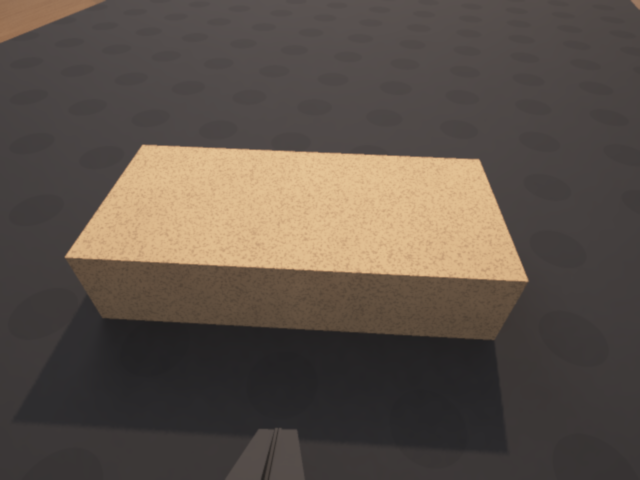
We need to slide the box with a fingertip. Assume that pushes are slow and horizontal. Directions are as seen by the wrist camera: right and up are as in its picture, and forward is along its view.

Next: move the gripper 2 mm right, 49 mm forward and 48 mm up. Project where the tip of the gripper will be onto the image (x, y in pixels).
[295, 258]

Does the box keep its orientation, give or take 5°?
Yes.

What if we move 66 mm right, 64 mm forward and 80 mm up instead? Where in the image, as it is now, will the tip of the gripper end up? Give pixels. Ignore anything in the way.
[445, 181]

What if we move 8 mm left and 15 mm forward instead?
[255, 417]

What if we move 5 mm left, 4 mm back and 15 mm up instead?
[256, 391]

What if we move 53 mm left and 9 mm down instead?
[83, 472]
